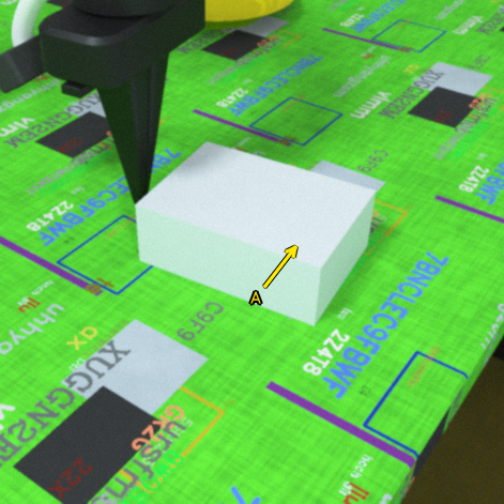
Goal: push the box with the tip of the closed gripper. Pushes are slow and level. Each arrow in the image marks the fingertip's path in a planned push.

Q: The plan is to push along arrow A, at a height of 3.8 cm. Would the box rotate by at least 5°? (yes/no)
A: yes
